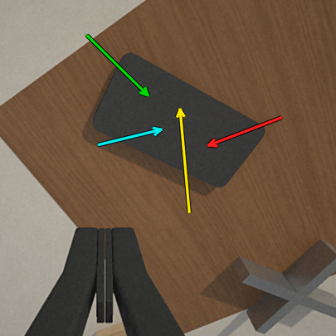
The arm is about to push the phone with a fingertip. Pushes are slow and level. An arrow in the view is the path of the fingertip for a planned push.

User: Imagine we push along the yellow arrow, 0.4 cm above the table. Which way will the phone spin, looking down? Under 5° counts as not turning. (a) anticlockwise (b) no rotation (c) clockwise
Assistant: a
